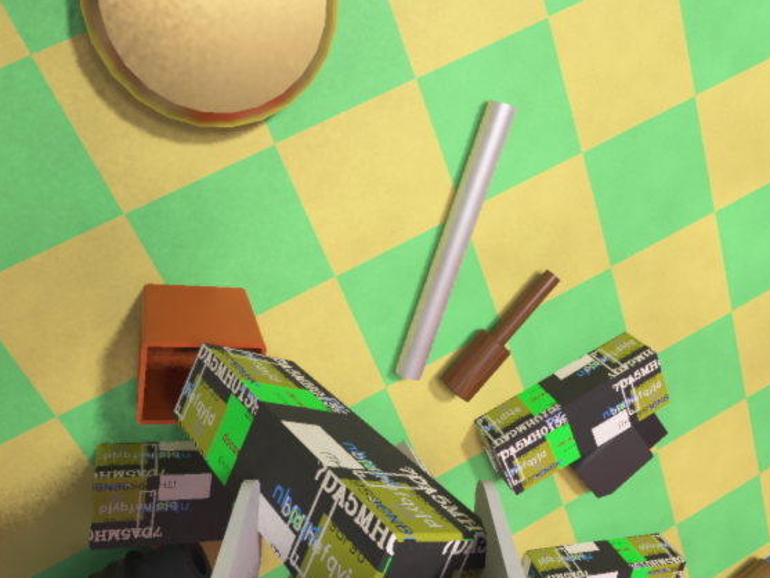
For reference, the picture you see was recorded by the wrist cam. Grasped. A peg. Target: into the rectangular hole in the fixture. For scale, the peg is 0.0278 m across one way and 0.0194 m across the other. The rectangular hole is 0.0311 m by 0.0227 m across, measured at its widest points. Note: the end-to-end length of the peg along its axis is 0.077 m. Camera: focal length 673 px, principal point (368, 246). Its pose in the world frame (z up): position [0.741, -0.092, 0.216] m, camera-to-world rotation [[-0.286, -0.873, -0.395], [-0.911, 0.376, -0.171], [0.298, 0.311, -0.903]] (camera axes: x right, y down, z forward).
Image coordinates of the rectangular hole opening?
(202, 384)
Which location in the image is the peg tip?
(233, 385)
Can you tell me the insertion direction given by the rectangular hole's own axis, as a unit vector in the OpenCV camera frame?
[-0.30, -0.31, 0.90]
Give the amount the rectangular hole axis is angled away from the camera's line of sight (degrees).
29.7°
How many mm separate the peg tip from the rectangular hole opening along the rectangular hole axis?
18.1 mm
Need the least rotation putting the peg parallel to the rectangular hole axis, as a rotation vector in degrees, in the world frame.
[-17, 7, 0]
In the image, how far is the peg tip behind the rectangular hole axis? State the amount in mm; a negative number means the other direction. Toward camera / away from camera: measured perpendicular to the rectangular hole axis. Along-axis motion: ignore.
-7.9
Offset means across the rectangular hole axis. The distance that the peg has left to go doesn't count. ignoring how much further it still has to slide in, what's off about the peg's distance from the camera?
it's too close
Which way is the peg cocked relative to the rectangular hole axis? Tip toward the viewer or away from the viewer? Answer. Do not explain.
Toward
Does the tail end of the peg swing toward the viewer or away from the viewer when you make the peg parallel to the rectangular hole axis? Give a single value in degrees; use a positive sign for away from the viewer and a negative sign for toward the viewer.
-3.1
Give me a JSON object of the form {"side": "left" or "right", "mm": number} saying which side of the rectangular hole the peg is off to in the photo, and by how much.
{"side": "right", "mm": 7.9}
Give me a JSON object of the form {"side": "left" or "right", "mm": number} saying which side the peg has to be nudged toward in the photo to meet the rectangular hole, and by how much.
{"side": "left", "mm": 7.9}
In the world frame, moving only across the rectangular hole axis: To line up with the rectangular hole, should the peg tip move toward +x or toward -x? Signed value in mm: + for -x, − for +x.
6.1
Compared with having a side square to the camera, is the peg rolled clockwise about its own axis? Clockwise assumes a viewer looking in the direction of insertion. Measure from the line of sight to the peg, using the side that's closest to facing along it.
No
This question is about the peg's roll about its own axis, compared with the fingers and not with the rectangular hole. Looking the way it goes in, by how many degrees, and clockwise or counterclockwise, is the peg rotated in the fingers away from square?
It's rotated 28.9° clockwise away from square.
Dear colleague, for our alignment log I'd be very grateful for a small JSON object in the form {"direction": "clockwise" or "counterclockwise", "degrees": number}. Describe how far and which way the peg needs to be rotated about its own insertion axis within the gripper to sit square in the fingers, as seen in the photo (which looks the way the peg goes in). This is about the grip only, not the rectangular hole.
{"direction": "counterclockwise", "degrees": 28.9}
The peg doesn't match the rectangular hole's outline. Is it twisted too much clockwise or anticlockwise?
clockwise
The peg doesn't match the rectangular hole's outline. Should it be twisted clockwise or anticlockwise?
anticlockwise
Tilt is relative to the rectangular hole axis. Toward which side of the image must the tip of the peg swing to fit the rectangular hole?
Right
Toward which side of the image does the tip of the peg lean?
Left
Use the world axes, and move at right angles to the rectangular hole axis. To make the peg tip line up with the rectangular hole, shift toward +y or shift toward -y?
+y
